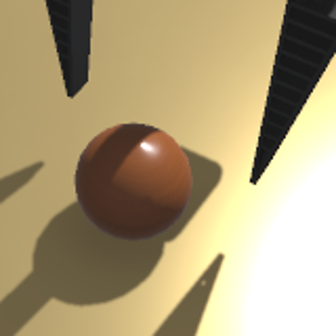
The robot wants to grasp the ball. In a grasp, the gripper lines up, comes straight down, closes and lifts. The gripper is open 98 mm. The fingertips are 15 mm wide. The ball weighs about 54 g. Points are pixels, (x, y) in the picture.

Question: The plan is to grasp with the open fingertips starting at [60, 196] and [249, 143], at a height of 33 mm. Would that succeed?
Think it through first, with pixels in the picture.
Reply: Way in: clear.
The fingers overlap it by 23 mm from their tips.
Width at the pads: 54 mm
Once gripped, the pads press on it about 10° from head-on.
Weight: about 54 g
Center of mass: [133, 181], 1 mm horizontally from the middle of where it's gripped
The pads can hold that.
Answer: Yes.
